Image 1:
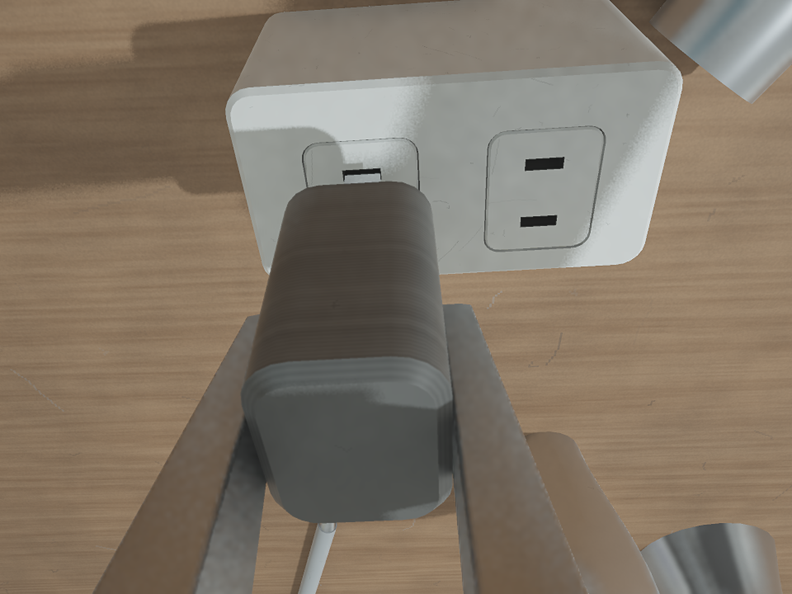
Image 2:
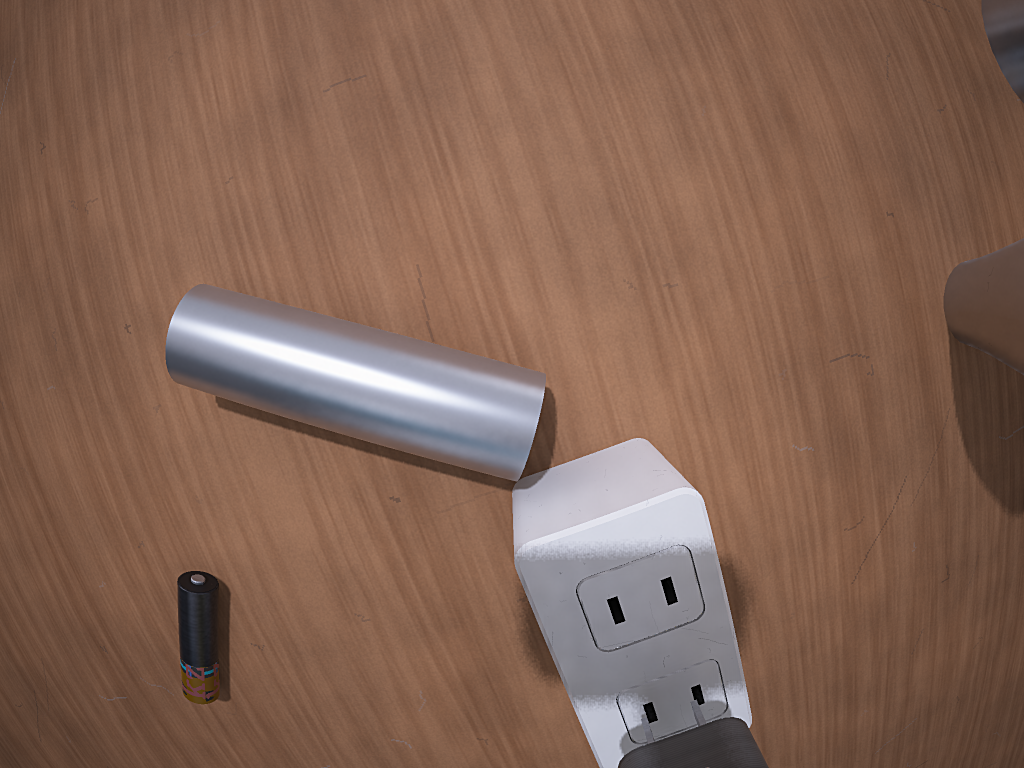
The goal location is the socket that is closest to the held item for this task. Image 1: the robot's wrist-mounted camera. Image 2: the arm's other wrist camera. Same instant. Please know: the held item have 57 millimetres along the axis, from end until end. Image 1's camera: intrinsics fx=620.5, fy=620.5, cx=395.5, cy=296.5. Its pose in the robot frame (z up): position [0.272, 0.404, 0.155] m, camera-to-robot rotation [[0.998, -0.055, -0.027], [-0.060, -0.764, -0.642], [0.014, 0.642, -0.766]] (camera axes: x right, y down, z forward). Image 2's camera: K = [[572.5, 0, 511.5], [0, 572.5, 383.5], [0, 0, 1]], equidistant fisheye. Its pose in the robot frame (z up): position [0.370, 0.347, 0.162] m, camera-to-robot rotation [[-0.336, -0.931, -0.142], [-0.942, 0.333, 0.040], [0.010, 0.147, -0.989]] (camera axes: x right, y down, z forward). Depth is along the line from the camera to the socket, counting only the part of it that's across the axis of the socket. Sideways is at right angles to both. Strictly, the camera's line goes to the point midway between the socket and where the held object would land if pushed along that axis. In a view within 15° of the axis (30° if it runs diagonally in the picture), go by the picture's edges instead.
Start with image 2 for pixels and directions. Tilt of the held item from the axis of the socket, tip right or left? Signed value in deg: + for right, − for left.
1
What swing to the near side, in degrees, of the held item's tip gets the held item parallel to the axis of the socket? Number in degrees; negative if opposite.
0
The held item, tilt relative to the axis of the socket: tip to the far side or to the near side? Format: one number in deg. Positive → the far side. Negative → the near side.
0
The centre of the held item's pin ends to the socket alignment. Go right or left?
right
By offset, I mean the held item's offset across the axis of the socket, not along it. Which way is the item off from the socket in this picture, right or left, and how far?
Left, 2 mm
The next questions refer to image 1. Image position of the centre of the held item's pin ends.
(366, 207)
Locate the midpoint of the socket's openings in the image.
(365, 204)
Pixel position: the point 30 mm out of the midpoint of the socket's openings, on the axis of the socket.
(360, 304)
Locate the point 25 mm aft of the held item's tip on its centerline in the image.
(362, 290)
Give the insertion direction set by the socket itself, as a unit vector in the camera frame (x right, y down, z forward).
[-0.01, -0.64, 0.77]
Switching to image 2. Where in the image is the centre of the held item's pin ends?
(670, 716)
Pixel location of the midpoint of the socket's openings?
(674, 704)
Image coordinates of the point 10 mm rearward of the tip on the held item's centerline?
(680, 743)
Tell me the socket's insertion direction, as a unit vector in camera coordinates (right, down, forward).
[-0.01, -0.15, 0.99]
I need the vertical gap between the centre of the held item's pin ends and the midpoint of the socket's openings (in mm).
5 mm
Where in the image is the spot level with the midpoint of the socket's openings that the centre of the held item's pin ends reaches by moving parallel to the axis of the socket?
(666, 705)
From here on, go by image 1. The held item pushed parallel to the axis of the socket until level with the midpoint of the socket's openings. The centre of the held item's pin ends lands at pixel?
(366, 195)
